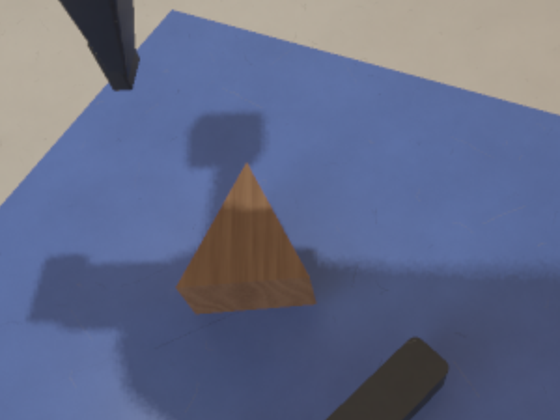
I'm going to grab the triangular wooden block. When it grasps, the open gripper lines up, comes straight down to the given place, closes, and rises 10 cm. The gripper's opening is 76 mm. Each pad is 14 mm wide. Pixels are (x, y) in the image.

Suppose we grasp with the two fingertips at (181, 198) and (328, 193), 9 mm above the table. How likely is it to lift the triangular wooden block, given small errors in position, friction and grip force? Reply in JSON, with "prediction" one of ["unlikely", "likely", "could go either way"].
{"prediction": "likely"}
